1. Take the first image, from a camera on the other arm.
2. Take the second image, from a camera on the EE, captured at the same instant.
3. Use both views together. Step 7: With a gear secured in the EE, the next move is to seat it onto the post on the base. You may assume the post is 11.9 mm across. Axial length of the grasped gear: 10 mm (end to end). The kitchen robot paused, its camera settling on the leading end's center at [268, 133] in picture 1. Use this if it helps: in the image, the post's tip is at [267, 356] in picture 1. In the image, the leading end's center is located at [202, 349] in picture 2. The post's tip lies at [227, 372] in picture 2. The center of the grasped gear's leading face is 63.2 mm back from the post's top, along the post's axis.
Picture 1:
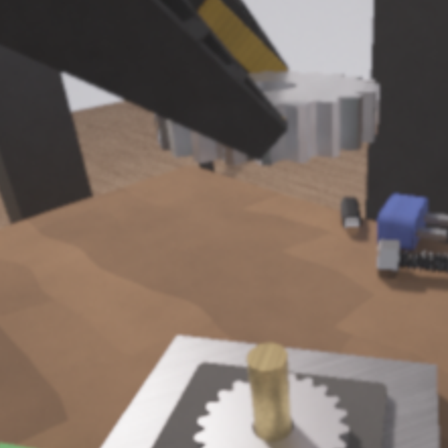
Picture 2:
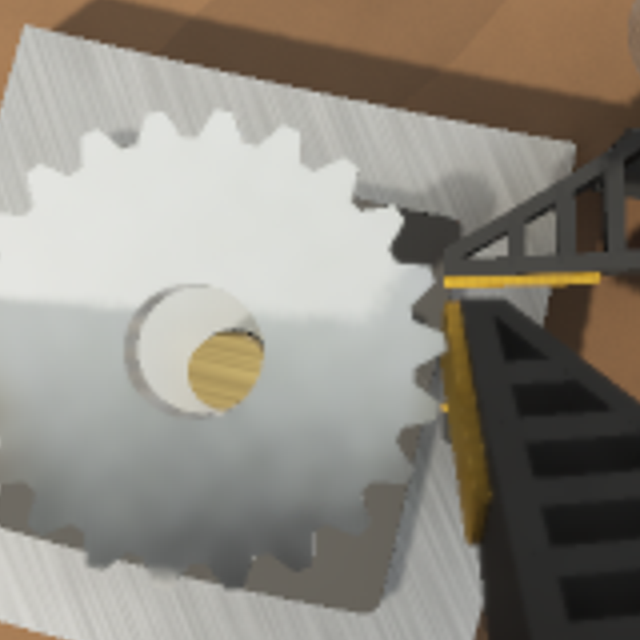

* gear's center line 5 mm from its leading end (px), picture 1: [267, 110]
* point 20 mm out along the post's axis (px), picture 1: [262, 297]
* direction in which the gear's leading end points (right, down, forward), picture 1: [0.02, 0.88, 0.48]
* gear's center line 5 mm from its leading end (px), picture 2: [198, 350]
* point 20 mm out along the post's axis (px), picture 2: [221, 377]
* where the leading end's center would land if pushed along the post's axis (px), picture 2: [227, 343]
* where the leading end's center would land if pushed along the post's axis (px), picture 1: [282, 355]
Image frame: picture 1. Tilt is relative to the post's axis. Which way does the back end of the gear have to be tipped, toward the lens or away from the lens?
Toward the lens
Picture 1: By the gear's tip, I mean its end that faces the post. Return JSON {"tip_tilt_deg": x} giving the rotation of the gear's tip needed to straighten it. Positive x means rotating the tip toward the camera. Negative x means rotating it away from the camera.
{"tip_tilt_deg": -2}
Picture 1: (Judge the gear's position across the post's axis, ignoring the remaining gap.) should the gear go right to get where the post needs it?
no
